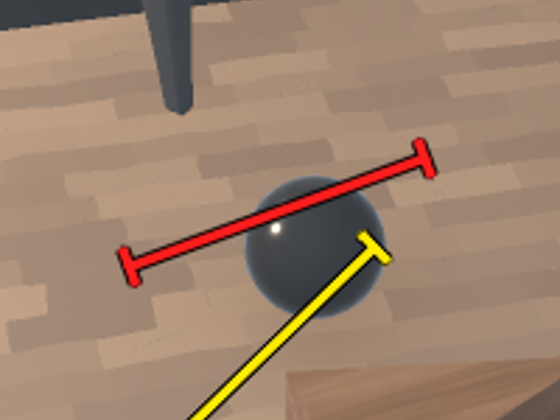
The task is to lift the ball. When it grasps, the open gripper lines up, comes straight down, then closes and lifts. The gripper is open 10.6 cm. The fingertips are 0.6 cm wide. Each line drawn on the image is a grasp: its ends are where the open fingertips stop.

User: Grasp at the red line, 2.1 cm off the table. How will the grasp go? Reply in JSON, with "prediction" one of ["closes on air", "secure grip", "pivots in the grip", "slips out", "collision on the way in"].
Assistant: {"prediction": "slips out"}
